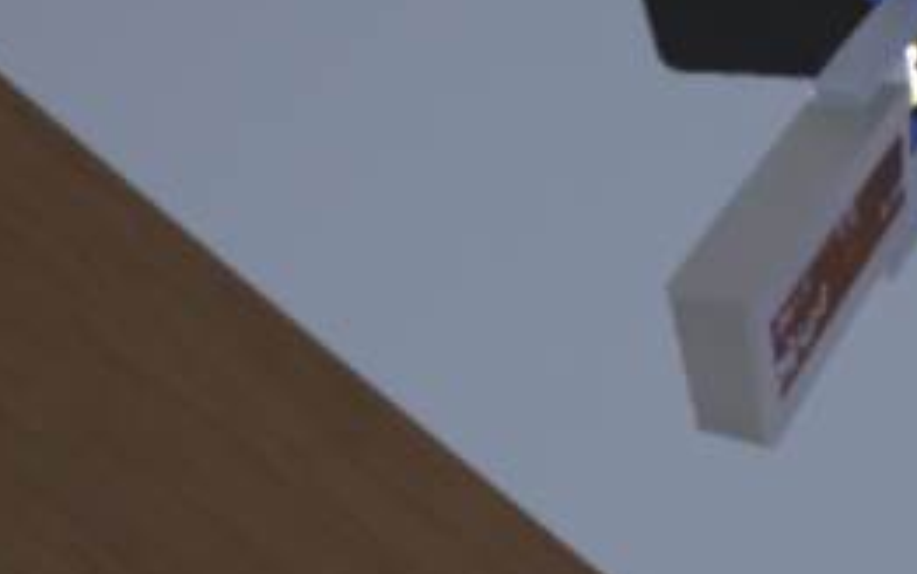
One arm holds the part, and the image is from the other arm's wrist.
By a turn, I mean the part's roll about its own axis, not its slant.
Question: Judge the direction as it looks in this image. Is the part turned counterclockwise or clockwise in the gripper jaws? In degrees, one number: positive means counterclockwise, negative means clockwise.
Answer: -6
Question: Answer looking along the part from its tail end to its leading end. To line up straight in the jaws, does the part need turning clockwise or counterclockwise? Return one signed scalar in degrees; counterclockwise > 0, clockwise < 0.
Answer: -6
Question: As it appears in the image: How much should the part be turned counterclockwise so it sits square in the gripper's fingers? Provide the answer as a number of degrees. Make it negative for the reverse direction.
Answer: 6
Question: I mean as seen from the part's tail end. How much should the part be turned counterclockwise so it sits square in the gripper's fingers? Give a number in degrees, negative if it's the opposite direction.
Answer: -6
